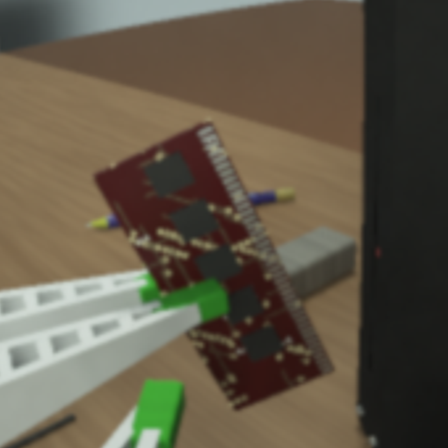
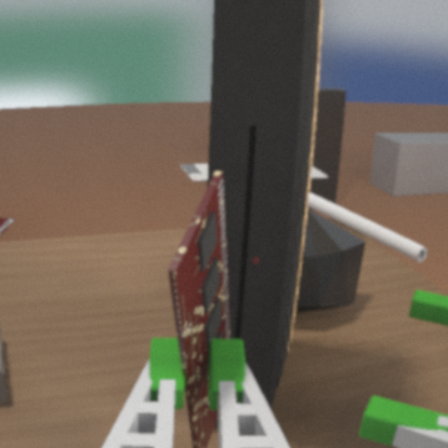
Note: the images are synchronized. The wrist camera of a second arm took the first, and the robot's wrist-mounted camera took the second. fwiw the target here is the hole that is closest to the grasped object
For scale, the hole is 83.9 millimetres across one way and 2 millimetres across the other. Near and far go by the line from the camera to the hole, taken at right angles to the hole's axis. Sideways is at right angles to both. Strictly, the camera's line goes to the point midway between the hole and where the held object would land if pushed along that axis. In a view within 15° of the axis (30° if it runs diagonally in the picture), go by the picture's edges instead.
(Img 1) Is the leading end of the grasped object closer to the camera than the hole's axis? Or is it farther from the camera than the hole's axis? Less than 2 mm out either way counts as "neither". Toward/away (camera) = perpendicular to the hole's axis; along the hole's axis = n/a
neither

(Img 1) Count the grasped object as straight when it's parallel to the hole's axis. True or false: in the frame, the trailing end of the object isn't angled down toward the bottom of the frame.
False

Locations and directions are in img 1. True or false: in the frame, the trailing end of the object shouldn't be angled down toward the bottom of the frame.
True

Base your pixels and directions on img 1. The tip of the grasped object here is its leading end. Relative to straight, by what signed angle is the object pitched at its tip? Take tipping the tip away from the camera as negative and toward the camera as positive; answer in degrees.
+13°

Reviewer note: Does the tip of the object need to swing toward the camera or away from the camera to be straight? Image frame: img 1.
The tip needs to swing 13° away from the camera.

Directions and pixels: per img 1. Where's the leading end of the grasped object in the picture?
(279, 256)

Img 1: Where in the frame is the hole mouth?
(374, 246)

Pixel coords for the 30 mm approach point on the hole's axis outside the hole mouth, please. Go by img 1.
(264, 258)

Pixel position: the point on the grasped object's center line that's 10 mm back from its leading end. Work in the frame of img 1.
(244, 272)

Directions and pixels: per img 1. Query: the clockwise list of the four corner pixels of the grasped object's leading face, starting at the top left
(213, 125), (332, 362), (333, 366), (213, 127)

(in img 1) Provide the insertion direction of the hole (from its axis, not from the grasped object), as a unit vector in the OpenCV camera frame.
[0.99, -0.10, 0.13]

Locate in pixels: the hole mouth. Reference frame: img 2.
(244, 258)

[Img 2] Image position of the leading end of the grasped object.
(225, 294)

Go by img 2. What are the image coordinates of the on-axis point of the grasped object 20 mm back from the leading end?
(203, 351)

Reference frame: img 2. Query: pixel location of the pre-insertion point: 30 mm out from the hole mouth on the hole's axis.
(222, 301)

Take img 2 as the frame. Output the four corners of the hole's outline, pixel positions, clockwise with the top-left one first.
(249, 130), (256, 131), (237, 366), (231, 365)

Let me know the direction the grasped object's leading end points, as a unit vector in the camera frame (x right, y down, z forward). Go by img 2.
[0.36, -0.63, 0.69]

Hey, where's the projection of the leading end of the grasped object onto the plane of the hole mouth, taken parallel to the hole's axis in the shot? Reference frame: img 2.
(244, 258)

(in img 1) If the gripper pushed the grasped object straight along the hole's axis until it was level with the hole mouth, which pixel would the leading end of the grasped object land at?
(374, 246)
